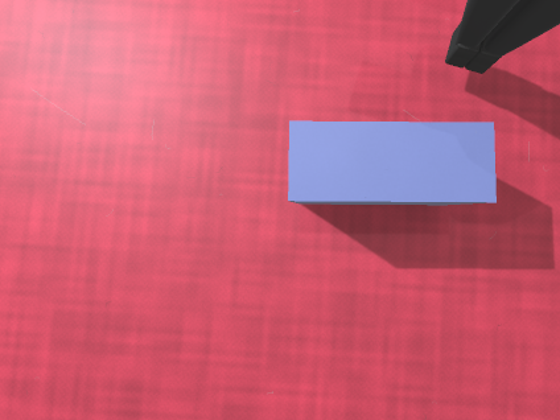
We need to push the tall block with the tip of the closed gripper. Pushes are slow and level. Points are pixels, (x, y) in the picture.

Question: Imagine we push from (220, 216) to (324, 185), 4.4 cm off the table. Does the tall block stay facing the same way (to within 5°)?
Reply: Yes
